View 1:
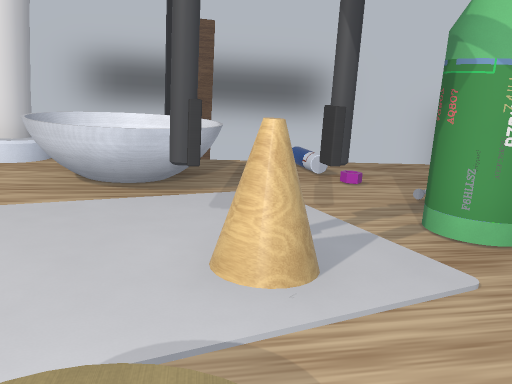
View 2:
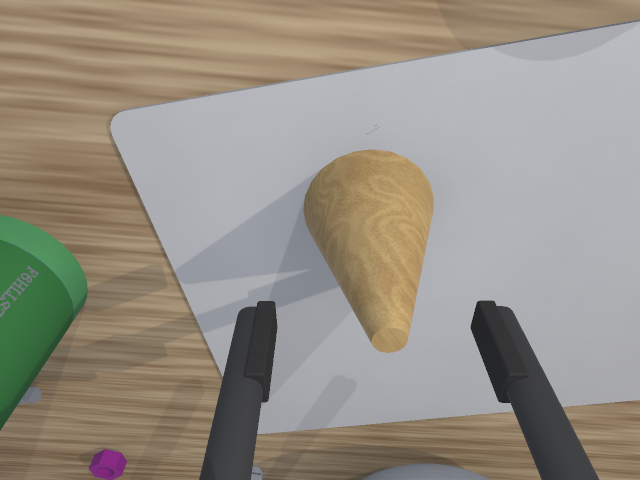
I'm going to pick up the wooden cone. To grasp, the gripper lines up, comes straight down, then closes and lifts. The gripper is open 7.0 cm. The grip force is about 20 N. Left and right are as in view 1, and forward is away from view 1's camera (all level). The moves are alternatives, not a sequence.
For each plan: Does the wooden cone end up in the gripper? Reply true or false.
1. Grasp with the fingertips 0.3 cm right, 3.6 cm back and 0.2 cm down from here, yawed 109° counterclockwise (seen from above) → false
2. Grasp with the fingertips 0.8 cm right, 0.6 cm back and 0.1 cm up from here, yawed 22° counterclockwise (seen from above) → true
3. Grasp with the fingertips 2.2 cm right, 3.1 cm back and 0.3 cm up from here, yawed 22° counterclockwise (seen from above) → false
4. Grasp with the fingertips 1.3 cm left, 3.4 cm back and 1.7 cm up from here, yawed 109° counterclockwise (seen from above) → false
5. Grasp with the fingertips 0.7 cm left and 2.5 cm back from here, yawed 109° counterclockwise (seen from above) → false
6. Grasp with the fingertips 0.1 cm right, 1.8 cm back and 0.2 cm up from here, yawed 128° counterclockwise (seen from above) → true
